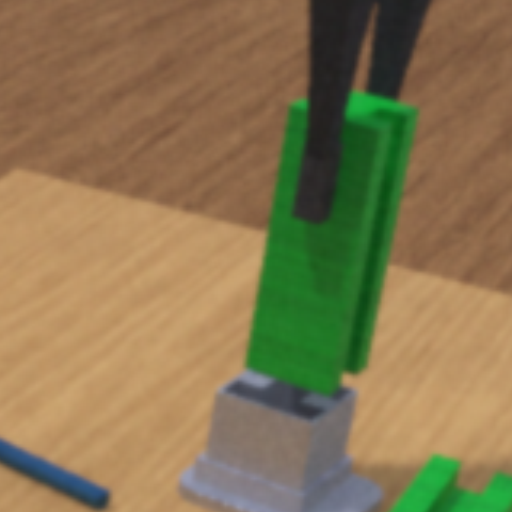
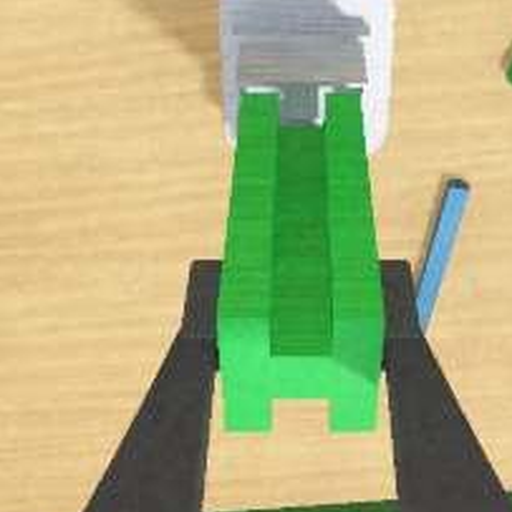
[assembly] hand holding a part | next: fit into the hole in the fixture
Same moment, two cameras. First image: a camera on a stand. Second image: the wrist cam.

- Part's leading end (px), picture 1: (305, 367)
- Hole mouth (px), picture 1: (287, 390)
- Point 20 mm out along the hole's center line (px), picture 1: (298, 330)
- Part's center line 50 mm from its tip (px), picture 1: (334, 212)
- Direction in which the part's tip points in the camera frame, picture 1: [-0.09, 0.88, 0.48]
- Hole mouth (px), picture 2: (301, 141)
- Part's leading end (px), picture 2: (301, 144)
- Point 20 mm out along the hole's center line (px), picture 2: (301, 183)
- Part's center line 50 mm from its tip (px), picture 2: (300, 267)
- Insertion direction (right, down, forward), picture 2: [-0.02, -0.63, 0.77]
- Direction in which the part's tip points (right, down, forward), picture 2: [-0.02, -0.63, 0.77]
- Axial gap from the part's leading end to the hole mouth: 9.1 mm
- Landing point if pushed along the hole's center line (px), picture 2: (301, 126)
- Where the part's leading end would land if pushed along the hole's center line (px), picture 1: (300, 394)

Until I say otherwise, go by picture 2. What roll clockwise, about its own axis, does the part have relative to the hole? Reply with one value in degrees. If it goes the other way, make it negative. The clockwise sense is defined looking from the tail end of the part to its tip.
0

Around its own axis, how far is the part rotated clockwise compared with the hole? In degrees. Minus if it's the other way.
0

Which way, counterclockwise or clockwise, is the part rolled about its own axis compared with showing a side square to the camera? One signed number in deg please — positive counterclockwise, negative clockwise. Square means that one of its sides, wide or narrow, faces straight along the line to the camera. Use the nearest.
0

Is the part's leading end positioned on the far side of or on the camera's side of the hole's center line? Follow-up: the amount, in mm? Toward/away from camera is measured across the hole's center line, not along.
Camera's side, 4.4 mm

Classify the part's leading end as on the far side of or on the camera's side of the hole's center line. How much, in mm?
Camera's side, 4.4 mm

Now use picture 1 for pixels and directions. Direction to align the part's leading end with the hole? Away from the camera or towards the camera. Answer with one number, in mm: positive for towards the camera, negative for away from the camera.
-1.5

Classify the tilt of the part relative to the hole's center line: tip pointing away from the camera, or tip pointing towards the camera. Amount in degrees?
0°
